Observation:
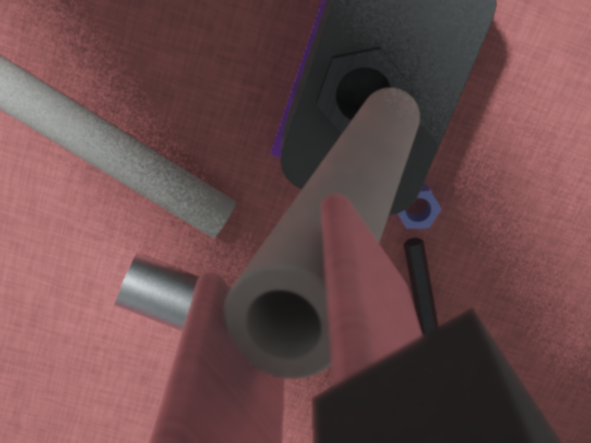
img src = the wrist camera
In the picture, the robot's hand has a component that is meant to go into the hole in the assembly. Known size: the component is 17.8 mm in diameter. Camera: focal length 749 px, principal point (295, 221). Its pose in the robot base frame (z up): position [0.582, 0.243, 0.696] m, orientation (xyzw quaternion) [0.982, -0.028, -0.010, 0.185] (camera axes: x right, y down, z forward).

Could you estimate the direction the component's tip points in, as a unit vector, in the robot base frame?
[0.22, -0.03, -0.98]
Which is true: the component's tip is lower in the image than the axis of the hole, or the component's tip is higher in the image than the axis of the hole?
Lower
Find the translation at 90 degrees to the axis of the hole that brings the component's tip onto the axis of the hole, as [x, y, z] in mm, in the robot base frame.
[-6.2, 2.1, 0.0]
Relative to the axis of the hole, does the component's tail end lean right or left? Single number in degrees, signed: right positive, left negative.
-12
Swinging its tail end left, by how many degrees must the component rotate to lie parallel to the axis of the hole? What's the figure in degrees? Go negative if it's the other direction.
-12
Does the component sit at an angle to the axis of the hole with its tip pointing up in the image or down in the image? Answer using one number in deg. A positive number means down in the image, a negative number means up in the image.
+1
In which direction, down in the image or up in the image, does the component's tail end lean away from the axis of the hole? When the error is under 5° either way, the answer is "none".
none
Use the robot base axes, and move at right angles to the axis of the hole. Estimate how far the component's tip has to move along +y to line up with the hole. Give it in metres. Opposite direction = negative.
+0.0021
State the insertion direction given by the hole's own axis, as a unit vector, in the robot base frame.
[0.00, 0.00, -1.00]
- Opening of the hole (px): (363, 95)
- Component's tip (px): (390, 117)
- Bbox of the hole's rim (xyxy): [335, 67, 392, 123]
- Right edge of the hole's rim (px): (392, 95)
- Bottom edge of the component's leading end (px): (388, 145)
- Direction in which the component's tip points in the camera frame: [0.22, -0.34, 0.91]
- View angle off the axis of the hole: 13°
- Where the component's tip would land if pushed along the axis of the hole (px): (382, 100)
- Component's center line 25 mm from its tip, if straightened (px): (400, 138)
